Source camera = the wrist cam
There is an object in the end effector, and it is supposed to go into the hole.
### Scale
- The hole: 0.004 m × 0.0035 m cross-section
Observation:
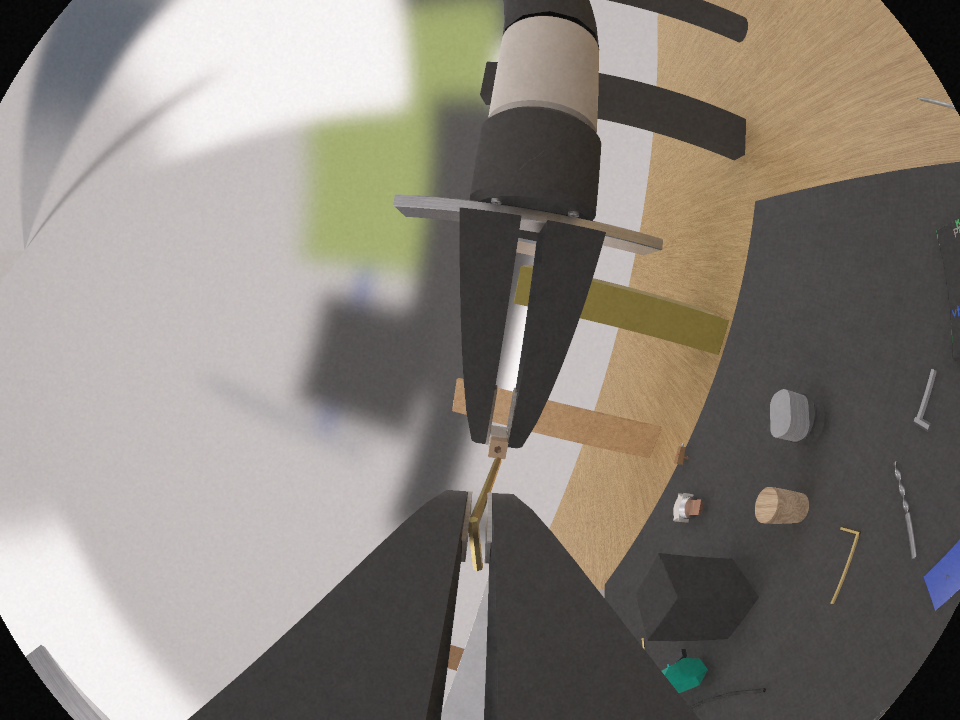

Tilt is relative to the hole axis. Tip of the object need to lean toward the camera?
Yes
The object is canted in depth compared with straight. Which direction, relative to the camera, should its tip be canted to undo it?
Toward the camera
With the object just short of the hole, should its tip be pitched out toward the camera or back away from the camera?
Out toward the camera
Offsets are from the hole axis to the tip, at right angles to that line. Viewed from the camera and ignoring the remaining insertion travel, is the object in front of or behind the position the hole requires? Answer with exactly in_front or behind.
behind
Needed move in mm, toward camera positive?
1 mm
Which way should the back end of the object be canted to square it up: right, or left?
It should be canted right.
